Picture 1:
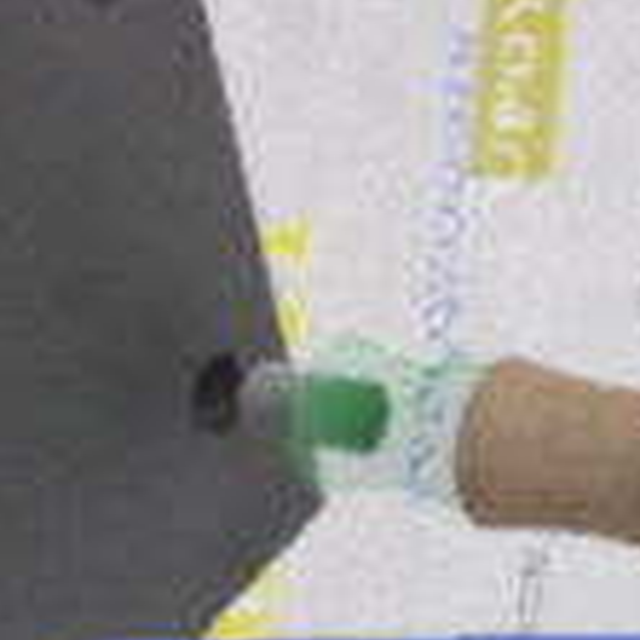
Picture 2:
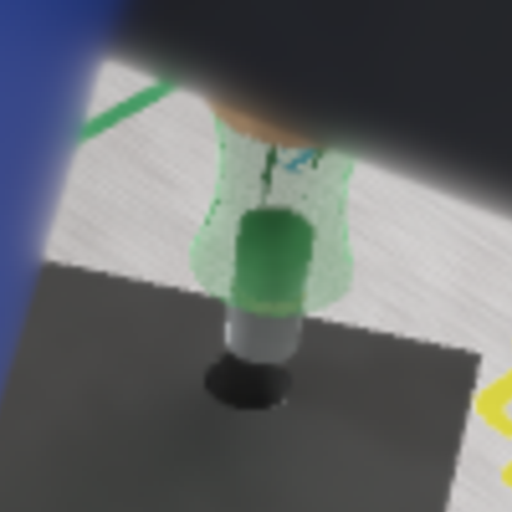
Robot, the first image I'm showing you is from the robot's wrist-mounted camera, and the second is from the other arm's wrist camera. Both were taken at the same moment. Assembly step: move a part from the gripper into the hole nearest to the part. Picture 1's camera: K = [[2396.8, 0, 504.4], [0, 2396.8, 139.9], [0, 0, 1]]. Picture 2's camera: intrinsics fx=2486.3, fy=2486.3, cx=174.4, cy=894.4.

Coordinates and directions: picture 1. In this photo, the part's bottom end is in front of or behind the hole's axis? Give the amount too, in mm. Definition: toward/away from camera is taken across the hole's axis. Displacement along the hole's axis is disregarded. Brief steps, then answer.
Picture 1: tip at (260, 398), hole at (219, 396)
Picture 2: tip at (261, 341), hole at (247, 380)
Let g be the gap along the axis, d the offset away from picture 1's camera, and s the offset downward in picture 1
s ≈ -0.5 mm
In picture 1 it looks 3.2 mm out along the axis: 0.81 g + 0.59 d = 3.2
In picture 2 it looks 0.7 mm across the axis (right is positive): 0.72 d + 0.69 s = 0.7
Solving: g = 2.9 mm, d = 1.5 mm
Answer: Behind, 1.5 mm
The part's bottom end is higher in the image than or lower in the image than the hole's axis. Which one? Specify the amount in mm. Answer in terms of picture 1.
Higher, 0.5 mm
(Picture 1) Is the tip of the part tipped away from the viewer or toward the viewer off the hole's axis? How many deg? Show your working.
If it were straight, the part would be seen about 55° from end-on
It's seen about 55° from end-on
Its tail end leans 55 - 55 = 0°
Answer: 0 degrees
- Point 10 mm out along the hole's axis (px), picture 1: (323, 416)
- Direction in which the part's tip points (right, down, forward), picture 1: [-0.86, -0.09, 0.51]
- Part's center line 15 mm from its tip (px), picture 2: (283, 178)
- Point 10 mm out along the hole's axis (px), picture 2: (261, 276)
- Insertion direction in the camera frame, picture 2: [-0.08, 0.62, 0.78]
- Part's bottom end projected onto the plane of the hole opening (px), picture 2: (257, 371)
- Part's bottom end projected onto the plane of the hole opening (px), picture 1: (230, 392)
